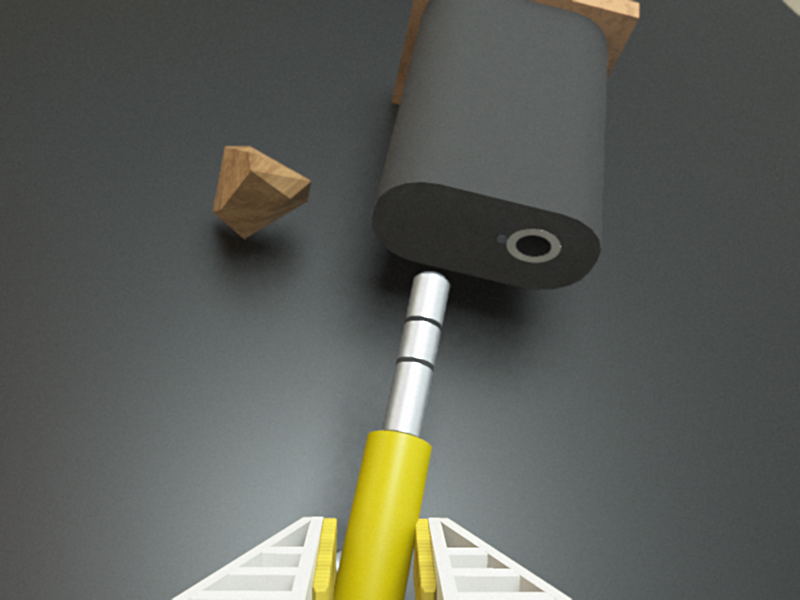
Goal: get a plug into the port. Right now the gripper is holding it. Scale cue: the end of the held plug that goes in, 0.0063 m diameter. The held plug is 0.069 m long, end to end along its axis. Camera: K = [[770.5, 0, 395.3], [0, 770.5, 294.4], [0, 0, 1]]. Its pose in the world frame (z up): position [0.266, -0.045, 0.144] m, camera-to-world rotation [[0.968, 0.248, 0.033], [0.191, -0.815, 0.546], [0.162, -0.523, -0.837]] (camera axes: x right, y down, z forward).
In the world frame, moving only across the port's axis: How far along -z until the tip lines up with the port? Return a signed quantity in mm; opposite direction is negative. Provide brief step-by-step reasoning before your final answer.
Move right ≈ 17.5 mm, along [0.98, 0.02, 0.18]
Move to the far side ≈ 7.4 mm, along [0.18, 0.00, -0.98]
z: 17.5 × 0.18 + 7.4 × -0.98 = -4.1 mm
Answer: 4.1
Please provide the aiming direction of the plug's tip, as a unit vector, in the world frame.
[-0.01, 0.99, 0.13]
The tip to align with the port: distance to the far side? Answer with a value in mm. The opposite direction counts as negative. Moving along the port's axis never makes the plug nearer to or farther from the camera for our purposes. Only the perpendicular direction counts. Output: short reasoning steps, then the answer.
Tip at (432, 278), port at (533, 246)
Gap along the axis ≈ 15.7 mm
Pushed straight in, it lands at (444, 210)
Its miss has a component of 24.6 px to the near side
Scale that way ≈ 3.33 px/mm
Offset = 24.6 / 3.33 = 7.4 mm
Answer: 7.4
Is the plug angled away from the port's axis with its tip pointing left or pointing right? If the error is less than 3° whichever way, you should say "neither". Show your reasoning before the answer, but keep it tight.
Tip at (432, 278)
50 mm back along its center line: (373, 571)
If it were straight, that would be at (381, 565)
The difference has a component of 9.9 px left
At about 6.9 px/mm, that's 9.9 / 6.9 = 1.4 mm
Its back end leans asin(1.4 / 50) = 2° that way, so its tip points right
Answer: neither
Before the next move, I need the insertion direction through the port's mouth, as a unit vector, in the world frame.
[-0.02, 1.00, 0.00]
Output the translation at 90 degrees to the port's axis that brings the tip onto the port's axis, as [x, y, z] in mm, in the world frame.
[18.6, 0.4, -4.1]
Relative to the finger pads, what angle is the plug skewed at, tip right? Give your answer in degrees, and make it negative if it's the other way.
11
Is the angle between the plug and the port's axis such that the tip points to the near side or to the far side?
Near side
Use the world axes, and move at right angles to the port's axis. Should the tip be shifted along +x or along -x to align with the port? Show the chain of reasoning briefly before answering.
Move right ≈ 17.5 mm, along [0.98, 0.02, 0.18]
Move to the far side ≈ 7.4 mm, along [0.18, 0.00, -0.98]
x: 17.5 × 0.98 + 7.4 × 0.18 = 18.5 mm
Answer: +x
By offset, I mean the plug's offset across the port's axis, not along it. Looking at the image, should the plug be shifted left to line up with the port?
No
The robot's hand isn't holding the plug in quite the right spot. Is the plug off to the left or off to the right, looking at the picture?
It's off to the left.
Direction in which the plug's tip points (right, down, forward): [0.20, -0.88, 0.43]
